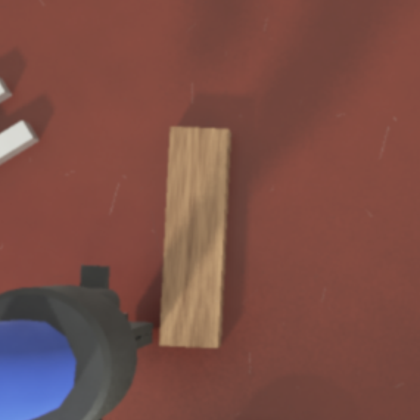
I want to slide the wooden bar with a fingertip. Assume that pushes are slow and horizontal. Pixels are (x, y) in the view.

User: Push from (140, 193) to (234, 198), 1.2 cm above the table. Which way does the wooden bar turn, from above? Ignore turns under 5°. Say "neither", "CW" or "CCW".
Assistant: CW
